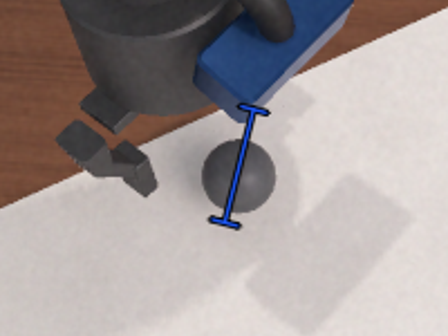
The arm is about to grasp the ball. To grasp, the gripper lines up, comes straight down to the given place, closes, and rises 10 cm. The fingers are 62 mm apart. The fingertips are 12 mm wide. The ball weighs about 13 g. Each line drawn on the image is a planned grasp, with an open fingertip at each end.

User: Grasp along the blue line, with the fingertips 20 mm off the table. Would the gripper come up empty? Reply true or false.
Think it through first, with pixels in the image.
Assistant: Open fingertips: (224, 222) and (253, 109)
Way in: clear.
The fingers overlap it by 14 mm from their tips.
Width at the pads: 33 mm
Once gripped, the pads press on it about 10° from head-on.
Weight: about 13 g
Center of mass: (239, 176), 1 mm horizontally from the middle of where it's gripped
The pads can hold that.
Answer: false
